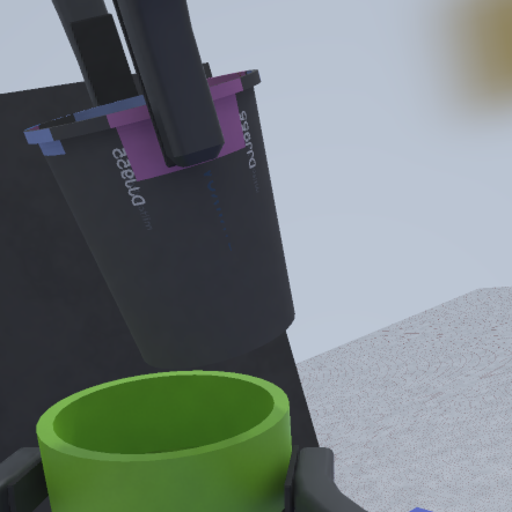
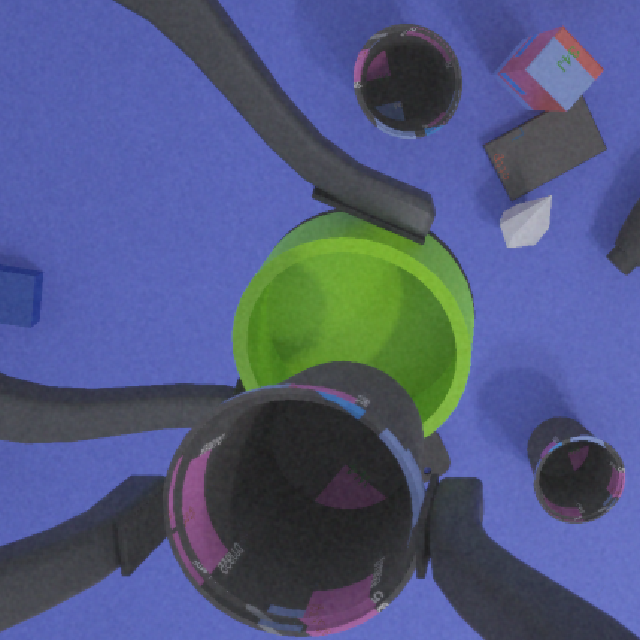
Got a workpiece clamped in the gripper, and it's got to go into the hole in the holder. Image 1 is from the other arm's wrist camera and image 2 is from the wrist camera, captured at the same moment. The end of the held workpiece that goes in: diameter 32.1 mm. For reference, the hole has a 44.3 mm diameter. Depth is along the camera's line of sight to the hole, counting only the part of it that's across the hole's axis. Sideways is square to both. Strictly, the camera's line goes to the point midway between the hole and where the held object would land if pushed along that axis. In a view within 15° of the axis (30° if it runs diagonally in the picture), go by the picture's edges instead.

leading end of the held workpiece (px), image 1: (219, 333)
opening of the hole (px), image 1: (166, 409)
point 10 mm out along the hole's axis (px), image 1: (160, 363)
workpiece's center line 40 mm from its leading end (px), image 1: (153, 132)
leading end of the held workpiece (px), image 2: (345, 437)
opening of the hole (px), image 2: (351, 352)
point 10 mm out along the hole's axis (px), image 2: (344, 372)
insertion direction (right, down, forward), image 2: [0.00, -0.46, 0.89]
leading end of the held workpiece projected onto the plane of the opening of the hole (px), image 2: (355, 405)
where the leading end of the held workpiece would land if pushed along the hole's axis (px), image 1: (225, 398)

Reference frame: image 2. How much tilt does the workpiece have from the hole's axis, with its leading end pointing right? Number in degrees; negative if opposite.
5.1

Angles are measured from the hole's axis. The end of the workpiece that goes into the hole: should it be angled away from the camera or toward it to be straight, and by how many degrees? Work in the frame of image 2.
Toward the camera, 11.8°

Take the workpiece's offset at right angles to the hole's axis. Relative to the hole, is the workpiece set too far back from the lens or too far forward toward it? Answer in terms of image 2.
Too far back from the lens, 11.7 mm.

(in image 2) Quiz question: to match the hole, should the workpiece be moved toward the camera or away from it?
Toward it

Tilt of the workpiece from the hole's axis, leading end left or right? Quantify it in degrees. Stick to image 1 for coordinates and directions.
right, 12.3 deg

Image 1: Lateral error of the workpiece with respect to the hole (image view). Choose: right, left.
Right

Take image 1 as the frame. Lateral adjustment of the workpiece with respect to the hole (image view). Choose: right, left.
Left
